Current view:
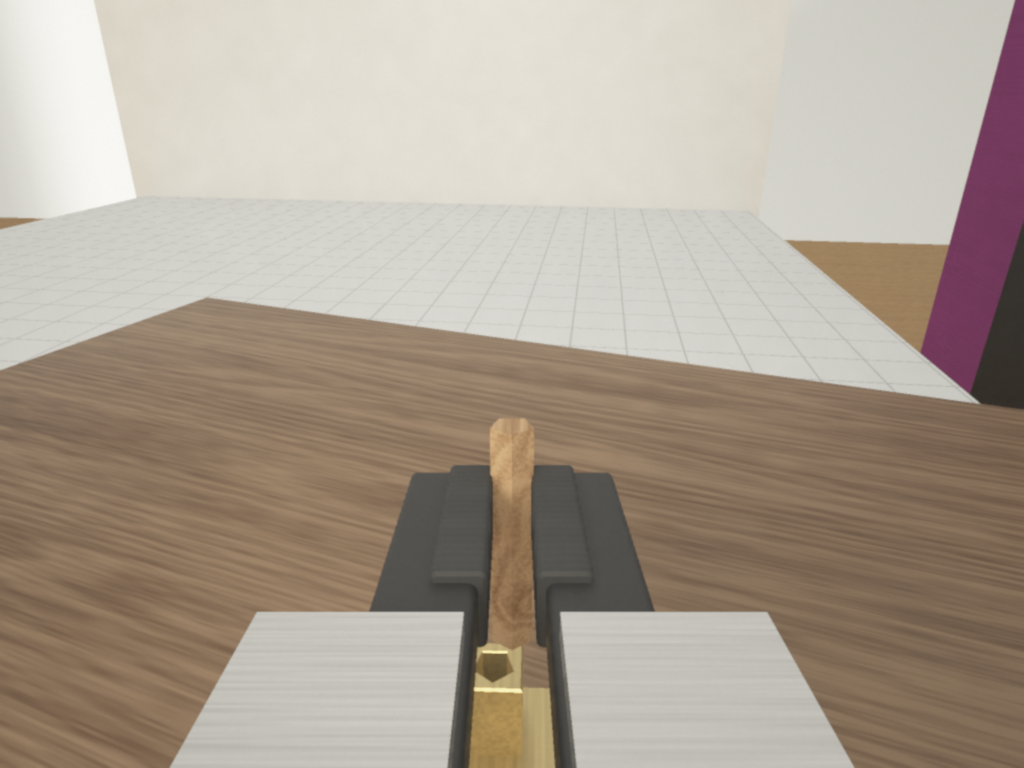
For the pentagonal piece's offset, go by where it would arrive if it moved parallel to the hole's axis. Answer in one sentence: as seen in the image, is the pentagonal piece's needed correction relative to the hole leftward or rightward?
Its needed correction is leftward.

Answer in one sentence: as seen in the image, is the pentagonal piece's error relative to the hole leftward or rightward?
Its error is rightward.

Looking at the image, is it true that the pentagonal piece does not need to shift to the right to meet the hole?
Yes

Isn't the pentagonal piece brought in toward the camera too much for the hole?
Yes

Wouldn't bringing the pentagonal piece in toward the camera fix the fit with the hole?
No

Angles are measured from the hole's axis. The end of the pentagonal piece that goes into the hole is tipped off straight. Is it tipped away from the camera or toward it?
toward
